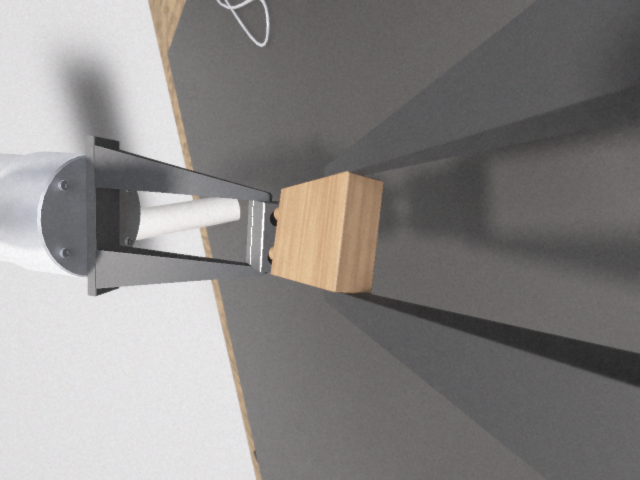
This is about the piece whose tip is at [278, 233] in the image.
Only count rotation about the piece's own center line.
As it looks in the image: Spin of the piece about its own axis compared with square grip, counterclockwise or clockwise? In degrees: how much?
Clockwise, 7°

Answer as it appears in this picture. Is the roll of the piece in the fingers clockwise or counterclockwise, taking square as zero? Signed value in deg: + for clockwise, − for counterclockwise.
7

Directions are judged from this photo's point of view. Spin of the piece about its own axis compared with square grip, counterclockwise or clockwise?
Clockwise

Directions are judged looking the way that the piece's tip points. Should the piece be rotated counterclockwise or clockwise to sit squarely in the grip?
Counterclockwise
